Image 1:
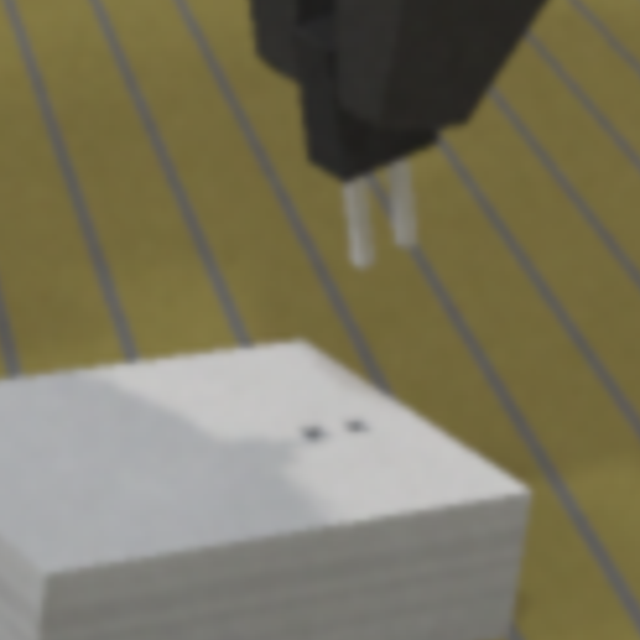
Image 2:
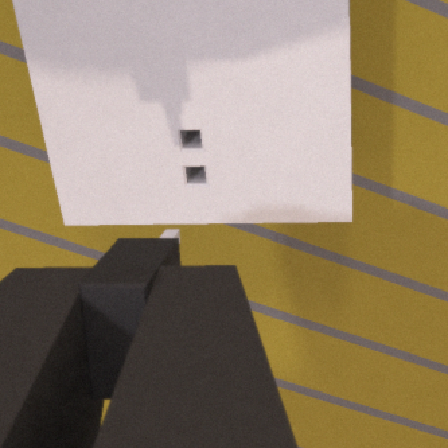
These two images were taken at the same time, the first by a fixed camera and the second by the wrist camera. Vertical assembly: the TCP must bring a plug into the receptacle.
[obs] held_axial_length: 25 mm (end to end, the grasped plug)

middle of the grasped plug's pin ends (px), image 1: (385, 253)
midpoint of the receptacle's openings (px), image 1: (336, 428)
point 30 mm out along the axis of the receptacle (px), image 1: (377, 134)
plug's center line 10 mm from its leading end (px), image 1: (375, 162)
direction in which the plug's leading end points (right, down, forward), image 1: [0.12, 0.90, 0.41]
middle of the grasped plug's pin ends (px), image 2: (174, 257)
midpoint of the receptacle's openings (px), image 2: (193, 158)
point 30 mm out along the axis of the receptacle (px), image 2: (155, 303)
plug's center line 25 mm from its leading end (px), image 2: (119, 342)
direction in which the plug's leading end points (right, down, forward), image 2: [0.02, -0.34, 0.94]
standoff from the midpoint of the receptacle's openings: 17.8 mm
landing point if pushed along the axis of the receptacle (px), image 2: (194, 178)
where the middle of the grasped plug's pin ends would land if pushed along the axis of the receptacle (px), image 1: (361, 425)

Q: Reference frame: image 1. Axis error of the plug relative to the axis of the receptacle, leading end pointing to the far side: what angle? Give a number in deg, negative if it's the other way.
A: 12

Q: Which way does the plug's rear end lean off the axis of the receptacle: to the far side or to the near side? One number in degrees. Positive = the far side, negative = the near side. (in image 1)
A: -12

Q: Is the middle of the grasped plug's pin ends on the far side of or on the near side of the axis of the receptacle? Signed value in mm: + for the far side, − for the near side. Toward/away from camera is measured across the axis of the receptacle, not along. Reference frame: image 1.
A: 1.6

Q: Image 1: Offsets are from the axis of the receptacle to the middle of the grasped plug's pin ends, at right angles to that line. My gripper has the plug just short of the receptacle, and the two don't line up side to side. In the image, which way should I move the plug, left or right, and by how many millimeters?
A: Left, 2.3 mm

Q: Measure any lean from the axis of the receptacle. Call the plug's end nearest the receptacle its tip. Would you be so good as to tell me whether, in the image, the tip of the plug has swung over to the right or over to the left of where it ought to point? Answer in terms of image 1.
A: It has swung 13° over to the right.

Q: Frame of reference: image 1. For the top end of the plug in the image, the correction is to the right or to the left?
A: right

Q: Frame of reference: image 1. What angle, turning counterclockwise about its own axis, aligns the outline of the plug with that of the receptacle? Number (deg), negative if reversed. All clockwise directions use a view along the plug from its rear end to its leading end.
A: 0

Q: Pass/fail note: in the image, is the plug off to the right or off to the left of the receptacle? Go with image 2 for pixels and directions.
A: Off to the right

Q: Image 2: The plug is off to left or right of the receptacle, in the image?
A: Right

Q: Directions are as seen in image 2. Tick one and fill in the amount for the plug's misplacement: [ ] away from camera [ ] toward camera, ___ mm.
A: Away from camera, 2.7 mm

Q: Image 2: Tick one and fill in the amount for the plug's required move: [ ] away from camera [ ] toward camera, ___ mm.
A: Toward camera, 2.7 mm
